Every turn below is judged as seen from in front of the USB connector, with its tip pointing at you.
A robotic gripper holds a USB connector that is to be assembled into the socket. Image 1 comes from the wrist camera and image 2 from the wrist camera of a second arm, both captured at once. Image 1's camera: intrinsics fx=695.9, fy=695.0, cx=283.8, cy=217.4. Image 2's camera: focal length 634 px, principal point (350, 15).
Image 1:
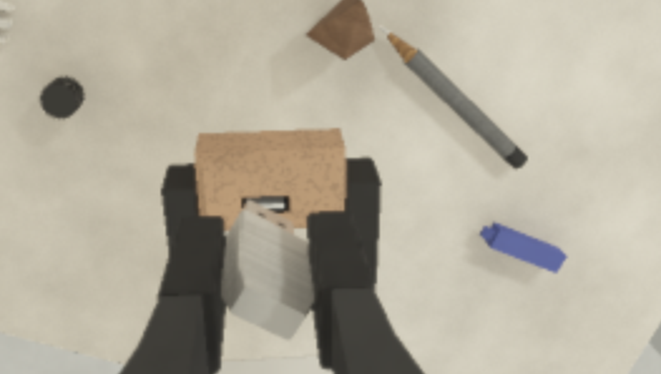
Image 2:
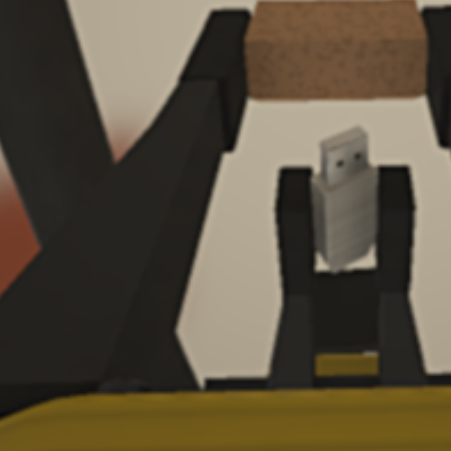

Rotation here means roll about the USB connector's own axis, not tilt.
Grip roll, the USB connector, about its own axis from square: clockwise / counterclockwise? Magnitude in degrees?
31° counterclockwise
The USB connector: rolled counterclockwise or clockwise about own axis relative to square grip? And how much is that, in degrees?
31° counterclockwise
